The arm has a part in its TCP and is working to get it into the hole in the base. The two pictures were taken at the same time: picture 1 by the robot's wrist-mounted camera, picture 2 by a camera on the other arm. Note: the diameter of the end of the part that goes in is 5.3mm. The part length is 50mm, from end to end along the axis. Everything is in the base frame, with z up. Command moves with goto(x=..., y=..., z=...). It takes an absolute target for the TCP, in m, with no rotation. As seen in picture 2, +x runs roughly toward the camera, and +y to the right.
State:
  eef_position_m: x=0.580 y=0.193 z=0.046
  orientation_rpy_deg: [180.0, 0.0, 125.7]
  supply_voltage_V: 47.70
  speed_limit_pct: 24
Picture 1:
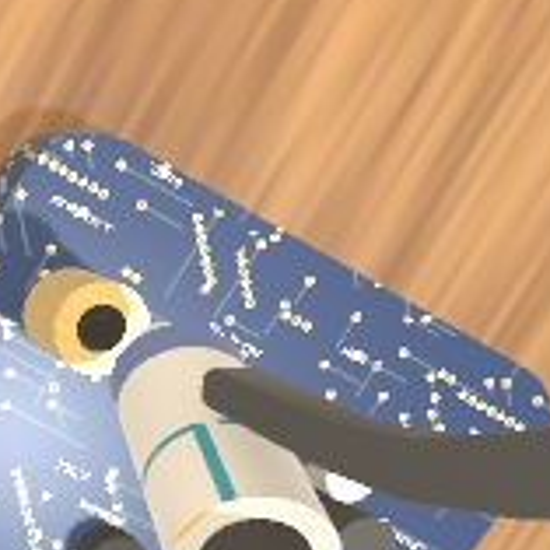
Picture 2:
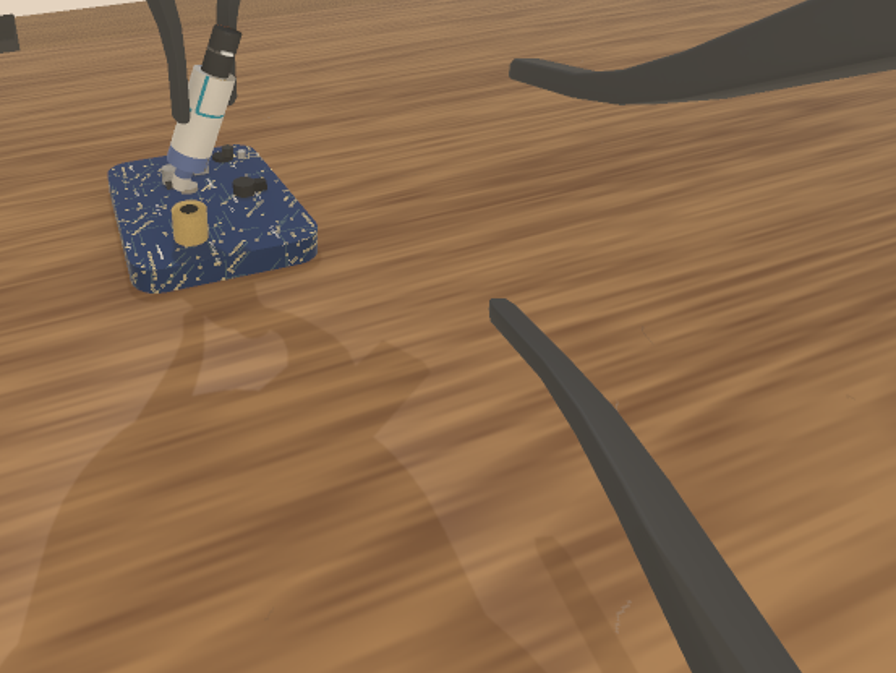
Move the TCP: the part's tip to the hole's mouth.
goto(x=0.583, y=0.195, z=0.040)

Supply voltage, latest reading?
47.70 V

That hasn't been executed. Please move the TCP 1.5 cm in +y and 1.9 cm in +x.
goto(x=0.599, y=0.208, z=0.046)
